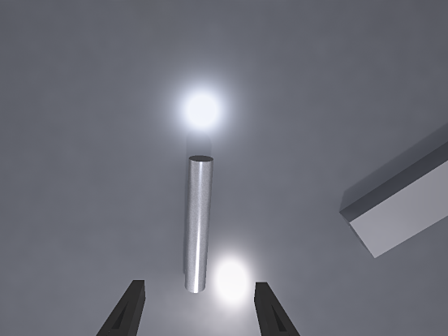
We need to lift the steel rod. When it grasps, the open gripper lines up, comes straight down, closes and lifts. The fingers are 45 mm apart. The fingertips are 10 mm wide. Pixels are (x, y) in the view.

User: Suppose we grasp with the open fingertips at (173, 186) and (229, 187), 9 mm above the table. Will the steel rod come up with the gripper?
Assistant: Yes
